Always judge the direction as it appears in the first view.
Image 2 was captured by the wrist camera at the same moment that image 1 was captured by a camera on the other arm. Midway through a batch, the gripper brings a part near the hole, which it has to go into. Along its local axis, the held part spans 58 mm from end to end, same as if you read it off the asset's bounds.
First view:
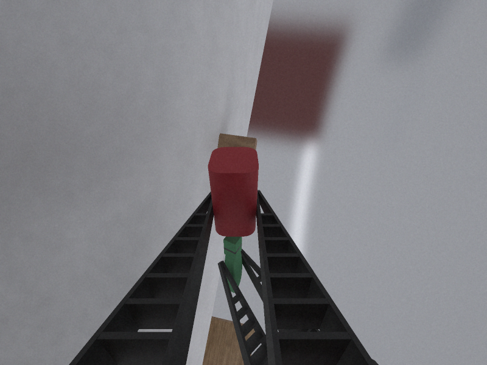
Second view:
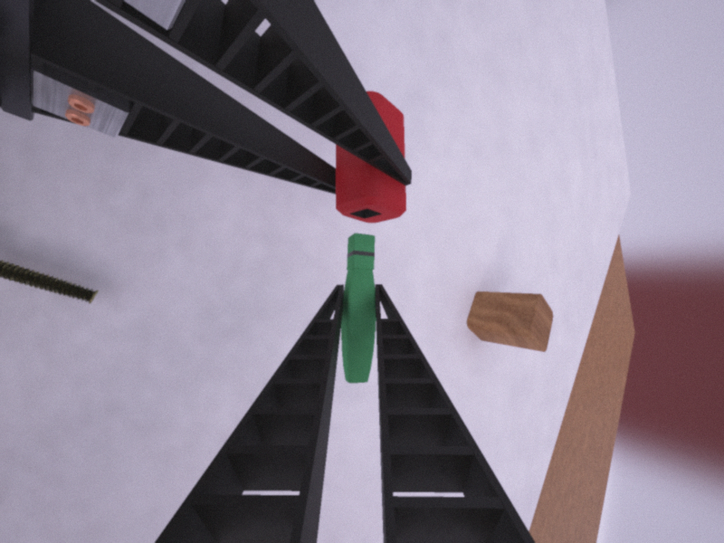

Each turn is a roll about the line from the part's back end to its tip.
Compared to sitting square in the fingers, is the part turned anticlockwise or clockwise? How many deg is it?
22.4° anticlockwise
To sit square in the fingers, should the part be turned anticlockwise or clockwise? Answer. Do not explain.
clockwise
